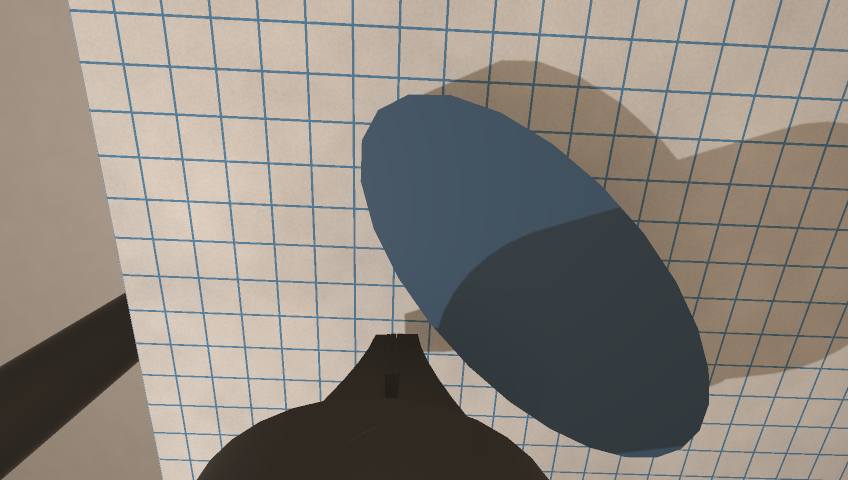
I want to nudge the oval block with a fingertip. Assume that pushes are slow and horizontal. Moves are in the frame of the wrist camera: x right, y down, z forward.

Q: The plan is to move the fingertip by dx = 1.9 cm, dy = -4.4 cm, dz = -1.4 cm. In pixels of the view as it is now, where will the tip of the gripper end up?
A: (449, 238)

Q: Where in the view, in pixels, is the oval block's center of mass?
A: (537, 283)

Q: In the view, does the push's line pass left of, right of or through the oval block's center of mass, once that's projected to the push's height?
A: Left of it

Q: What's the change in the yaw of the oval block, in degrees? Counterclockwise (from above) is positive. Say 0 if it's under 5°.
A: -26

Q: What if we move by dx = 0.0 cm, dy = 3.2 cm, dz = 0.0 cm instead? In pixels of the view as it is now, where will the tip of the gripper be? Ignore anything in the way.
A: (397, 436)

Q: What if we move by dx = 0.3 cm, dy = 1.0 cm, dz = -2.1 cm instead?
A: (400, 401)
